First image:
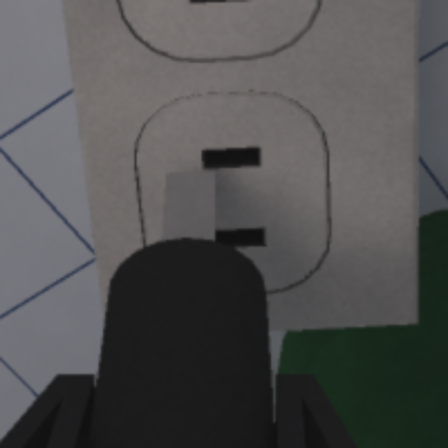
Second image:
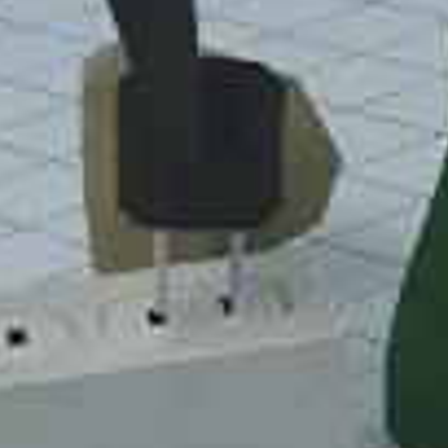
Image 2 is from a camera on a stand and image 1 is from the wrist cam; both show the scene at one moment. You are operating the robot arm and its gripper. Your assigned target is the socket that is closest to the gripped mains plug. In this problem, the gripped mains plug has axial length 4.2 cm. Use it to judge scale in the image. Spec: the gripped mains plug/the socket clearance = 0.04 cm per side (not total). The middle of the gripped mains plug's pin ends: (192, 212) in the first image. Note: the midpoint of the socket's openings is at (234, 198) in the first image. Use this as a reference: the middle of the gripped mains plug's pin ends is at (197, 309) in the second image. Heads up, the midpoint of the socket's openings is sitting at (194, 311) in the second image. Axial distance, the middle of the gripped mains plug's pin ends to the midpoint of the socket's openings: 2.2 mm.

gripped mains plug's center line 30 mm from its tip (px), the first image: (185, 420)
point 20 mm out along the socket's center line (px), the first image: (233, 303)
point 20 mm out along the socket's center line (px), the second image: (180, 200)
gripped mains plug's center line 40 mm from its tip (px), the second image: (201, 79)
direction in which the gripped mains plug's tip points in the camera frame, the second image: [-0.03, 0.93, 0.37]
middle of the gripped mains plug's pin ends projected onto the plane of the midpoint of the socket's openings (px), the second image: (199, 322)
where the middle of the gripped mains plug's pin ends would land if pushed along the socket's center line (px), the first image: (193, 202)
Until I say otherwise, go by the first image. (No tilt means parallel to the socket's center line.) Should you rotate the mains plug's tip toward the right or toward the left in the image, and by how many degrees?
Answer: Toward the right, 2°
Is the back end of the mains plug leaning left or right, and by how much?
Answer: Right, 2°
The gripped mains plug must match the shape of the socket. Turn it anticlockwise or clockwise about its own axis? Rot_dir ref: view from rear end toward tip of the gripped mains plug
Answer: anticlockwise
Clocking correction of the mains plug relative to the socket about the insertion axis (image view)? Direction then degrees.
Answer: CCW 3 deg
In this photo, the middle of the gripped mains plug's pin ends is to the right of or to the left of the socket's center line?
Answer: left
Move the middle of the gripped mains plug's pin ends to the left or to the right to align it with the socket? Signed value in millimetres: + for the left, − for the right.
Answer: -5.5
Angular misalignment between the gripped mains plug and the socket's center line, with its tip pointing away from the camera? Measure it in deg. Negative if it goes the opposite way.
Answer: -7
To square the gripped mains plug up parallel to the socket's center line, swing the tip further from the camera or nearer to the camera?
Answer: further
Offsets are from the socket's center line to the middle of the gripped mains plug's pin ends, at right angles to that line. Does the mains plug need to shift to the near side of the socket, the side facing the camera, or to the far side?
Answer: near
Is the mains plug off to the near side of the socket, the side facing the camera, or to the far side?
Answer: far
